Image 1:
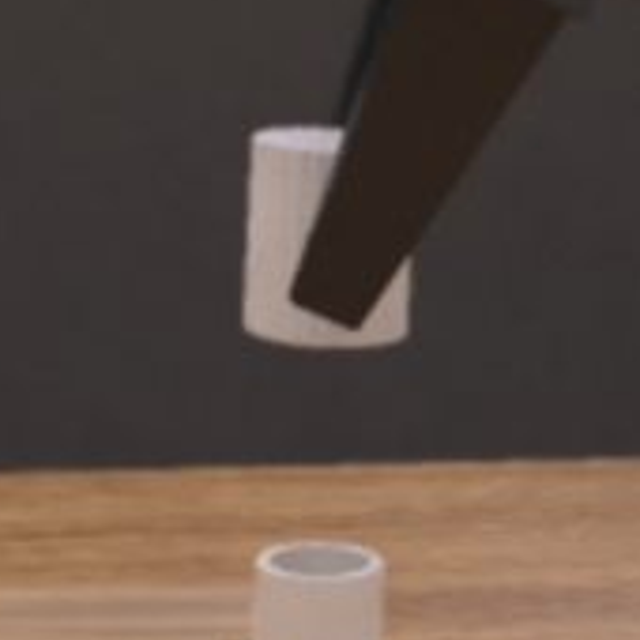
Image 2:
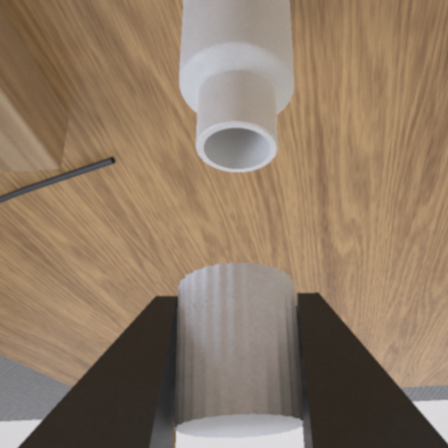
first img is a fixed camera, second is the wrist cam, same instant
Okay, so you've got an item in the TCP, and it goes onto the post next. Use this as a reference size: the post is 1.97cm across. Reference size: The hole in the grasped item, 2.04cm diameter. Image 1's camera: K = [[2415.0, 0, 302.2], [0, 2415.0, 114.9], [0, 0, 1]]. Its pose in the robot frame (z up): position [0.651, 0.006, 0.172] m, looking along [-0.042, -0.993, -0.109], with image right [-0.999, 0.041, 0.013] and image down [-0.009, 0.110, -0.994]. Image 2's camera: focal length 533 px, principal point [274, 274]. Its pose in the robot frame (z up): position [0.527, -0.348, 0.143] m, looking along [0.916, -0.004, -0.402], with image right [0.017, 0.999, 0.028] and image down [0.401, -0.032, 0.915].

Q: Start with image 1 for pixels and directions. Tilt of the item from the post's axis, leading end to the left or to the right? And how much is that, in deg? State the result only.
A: 2.0° left
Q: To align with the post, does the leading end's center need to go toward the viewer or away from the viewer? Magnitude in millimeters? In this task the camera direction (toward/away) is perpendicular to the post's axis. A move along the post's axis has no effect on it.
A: 0.0 mm
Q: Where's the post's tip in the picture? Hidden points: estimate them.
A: [319, 560]
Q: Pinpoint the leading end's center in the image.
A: [325, 328]
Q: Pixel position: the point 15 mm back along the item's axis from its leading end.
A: [329, 231]
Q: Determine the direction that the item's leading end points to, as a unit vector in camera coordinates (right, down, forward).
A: [-0.05, 0.99, 0.13]
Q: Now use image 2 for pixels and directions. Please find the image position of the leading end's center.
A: [236, 288]
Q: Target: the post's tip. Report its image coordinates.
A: [237, 149]
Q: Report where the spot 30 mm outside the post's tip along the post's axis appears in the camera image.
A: [237, 261]
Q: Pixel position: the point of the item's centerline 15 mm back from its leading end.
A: [238, 356]
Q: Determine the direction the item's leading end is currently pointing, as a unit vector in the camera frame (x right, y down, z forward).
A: [-0.05, -0.90, 0.43]
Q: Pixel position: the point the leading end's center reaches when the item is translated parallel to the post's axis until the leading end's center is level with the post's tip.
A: [237, 148]
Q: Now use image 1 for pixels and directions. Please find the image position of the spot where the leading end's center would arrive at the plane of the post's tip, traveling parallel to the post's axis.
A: [321, 560]
